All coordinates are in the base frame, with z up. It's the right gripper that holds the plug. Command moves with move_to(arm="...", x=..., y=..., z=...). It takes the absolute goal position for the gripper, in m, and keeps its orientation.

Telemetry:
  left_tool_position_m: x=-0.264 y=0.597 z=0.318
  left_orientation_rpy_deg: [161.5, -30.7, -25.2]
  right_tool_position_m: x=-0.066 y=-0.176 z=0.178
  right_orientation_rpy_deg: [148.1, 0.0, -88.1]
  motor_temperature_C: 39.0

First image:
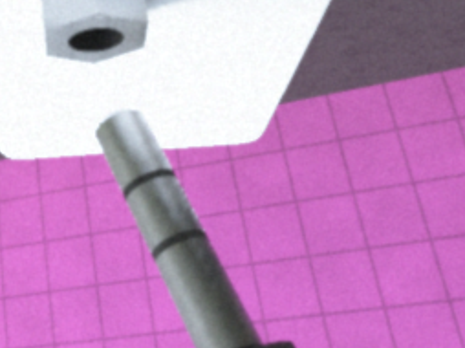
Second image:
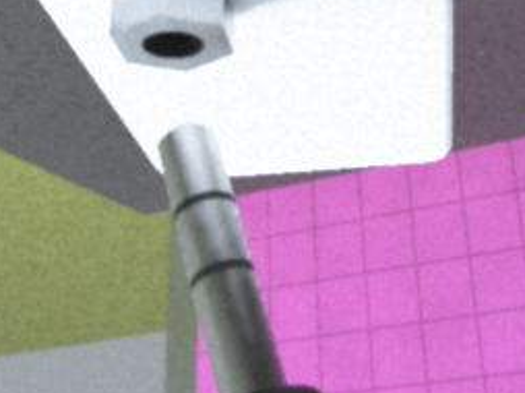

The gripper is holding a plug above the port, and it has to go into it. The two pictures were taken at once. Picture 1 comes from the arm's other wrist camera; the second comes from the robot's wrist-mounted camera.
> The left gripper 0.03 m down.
move_to(arm="left", x=-0.264, y=0.597, z=0.288)
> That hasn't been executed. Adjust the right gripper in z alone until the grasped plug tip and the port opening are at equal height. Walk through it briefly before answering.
Now at x=-0.066 y=-0.176 z=0.178
Move by x=0.000 y=0.000 z=-0.010
x: -0.066 + 0.000 = -0.066
y: -0.176 + 0.000 = -0.176
z: 0.178 - 0.010 = 0.168
Answer: move_to(arm="right", x=-0.066, y=-0.176, z=0.168)
